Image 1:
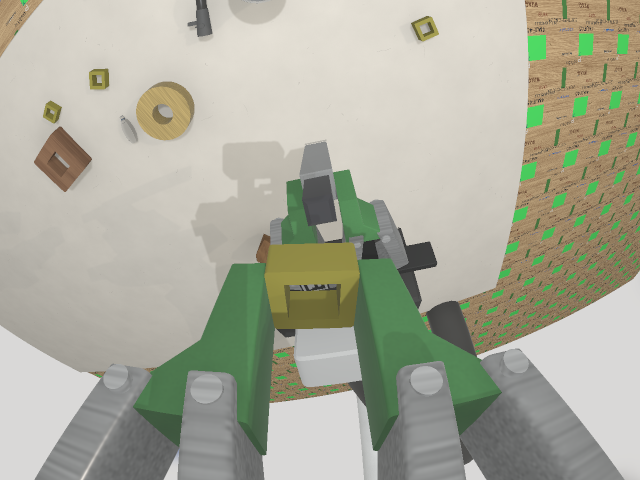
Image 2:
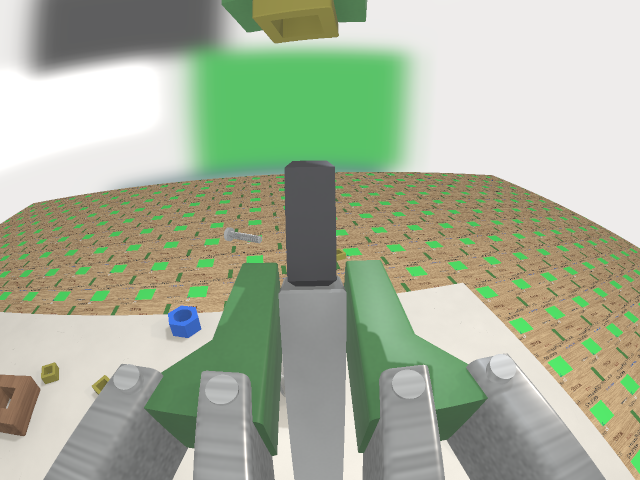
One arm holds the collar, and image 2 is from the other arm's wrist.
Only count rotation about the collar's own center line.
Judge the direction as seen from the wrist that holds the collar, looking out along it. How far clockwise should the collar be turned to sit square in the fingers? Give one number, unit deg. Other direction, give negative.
0
